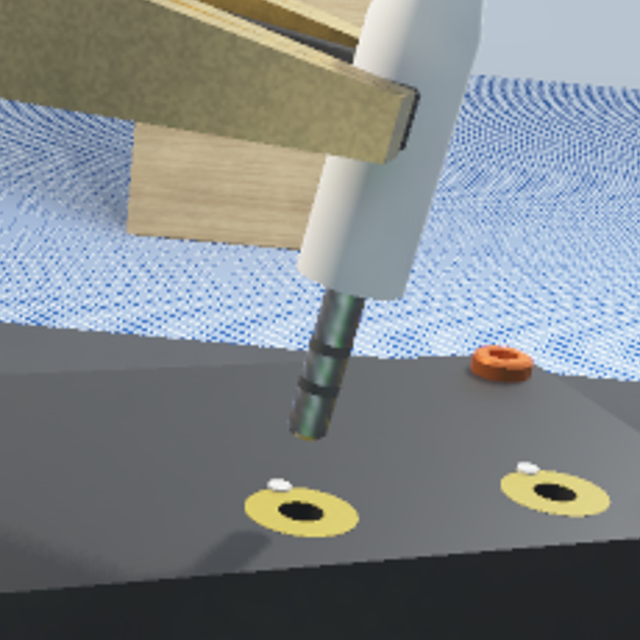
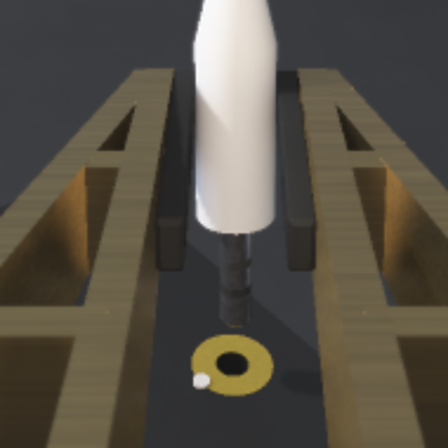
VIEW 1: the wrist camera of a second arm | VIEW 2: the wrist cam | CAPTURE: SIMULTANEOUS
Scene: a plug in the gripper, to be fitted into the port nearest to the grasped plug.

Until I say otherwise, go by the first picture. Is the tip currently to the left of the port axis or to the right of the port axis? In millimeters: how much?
Left, 1 mm

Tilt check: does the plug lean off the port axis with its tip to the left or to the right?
Left

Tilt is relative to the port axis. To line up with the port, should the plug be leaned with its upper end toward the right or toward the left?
Its upper end should be leaned toward the left.

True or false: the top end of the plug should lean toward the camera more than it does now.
True

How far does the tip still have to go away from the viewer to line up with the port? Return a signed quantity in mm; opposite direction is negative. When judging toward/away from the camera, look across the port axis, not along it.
0

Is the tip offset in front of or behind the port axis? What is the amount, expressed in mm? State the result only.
0 mm

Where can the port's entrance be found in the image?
(301, 511)

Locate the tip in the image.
(304, 434)

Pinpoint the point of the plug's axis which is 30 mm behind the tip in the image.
(406, 88)

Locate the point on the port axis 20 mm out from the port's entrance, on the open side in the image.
(329, 290)

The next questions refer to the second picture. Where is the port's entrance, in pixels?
(232, 364)

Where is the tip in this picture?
(235, 321)

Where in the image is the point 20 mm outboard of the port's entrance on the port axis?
(243, 228)

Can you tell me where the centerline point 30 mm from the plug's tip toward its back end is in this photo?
(235, 84)

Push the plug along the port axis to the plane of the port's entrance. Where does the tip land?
(232, 367)

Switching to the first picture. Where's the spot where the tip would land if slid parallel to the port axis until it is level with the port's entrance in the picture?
(295, 510)

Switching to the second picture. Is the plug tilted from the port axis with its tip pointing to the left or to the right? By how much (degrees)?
Right, 4°

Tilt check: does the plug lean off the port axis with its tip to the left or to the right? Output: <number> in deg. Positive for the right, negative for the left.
+4

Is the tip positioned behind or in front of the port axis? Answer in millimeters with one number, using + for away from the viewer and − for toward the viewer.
-1

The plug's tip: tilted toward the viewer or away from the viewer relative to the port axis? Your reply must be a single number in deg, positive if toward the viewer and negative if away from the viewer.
+8

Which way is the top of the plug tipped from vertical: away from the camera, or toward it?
away
